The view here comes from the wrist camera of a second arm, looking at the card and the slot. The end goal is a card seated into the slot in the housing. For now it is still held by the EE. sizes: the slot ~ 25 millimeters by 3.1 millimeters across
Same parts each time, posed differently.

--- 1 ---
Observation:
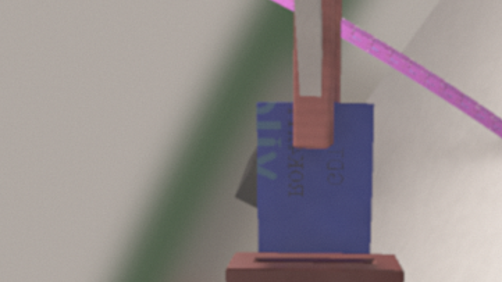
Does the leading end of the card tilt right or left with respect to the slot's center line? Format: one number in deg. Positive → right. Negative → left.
0
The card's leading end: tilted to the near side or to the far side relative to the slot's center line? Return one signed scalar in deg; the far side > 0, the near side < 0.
0
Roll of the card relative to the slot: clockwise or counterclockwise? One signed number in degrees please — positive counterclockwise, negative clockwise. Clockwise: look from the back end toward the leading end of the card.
0
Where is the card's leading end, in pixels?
(314, 252)

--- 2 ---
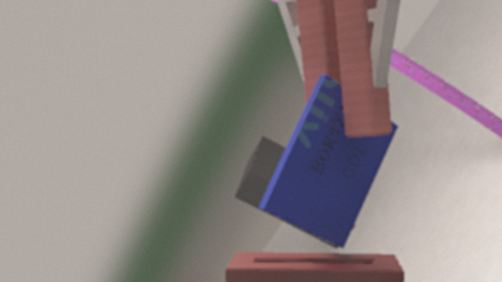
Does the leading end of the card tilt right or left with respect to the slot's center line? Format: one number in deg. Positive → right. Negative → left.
-24
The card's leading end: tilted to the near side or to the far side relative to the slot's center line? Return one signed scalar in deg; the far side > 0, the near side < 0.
-14
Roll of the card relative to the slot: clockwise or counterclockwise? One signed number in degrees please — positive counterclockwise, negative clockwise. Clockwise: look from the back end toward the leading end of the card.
36
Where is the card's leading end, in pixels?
(303, 229)

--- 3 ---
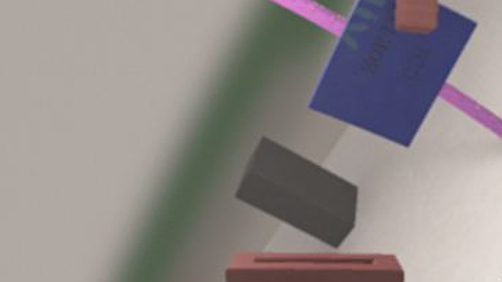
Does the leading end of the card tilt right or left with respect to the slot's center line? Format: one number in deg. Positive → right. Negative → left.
-23
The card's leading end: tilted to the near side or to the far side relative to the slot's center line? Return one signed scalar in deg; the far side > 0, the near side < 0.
21
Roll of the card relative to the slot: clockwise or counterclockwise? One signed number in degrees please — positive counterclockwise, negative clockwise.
6
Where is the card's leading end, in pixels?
(358, 126)

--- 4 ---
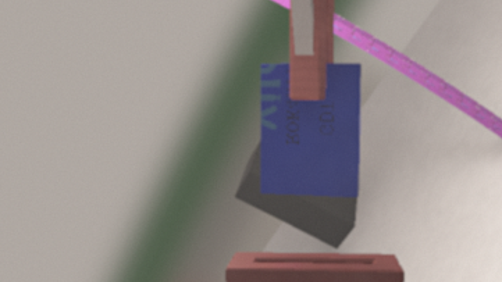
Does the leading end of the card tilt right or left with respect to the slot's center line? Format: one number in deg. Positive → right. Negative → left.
0
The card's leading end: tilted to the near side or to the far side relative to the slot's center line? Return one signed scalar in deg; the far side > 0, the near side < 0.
0
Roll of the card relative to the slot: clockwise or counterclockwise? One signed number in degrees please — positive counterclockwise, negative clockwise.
-11
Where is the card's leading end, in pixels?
(309, 194)

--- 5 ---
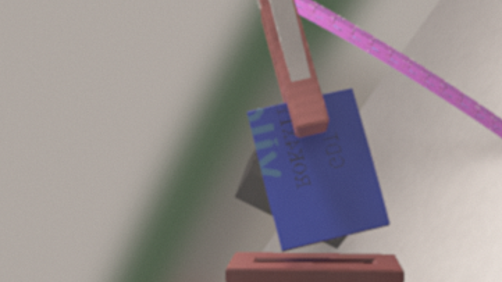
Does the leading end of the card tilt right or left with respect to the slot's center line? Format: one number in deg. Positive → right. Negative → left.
15
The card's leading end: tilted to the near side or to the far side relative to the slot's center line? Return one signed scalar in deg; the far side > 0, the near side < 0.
-17
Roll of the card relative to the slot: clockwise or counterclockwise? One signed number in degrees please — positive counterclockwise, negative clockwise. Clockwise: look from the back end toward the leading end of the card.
4
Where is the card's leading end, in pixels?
(336, 238)

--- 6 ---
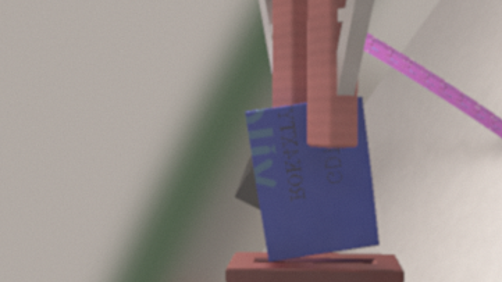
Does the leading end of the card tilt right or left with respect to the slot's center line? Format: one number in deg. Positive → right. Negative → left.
8
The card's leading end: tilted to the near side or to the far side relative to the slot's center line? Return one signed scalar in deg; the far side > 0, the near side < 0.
2
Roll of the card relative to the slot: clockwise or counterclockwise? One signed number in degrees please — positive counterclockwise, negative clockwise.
5
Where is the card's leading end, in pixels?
(324, 252)

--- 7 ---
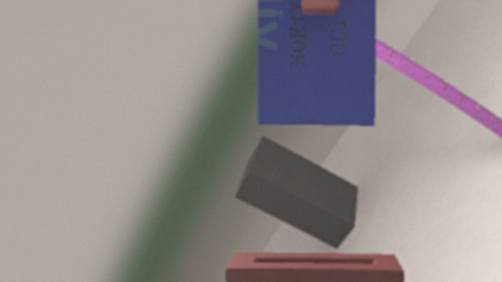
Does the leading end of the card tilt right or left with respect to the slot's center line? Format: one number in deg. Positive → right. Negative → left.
0
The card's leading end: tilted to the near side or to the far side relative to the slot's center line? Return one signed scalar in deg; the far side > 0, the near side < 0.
0
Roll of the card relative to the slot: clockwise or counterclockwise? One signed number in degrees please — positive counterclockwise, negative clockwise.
0
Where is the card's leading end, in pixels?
(316, 125)

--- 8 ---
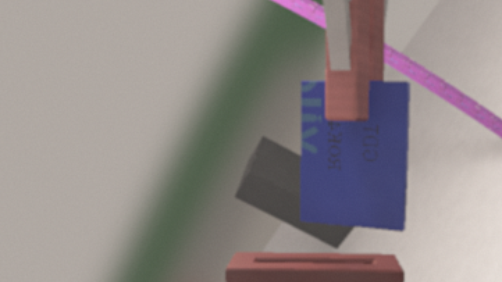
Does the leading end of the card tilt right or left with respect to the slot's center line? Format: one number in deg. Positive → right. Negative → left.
0
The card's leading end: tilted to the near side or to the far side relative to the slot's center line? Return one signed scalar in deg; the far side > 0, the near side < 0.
2
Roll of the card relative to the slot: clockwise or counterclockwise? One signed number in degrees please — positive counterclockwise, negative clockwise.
-23
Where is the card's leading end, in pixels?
(351, 225)
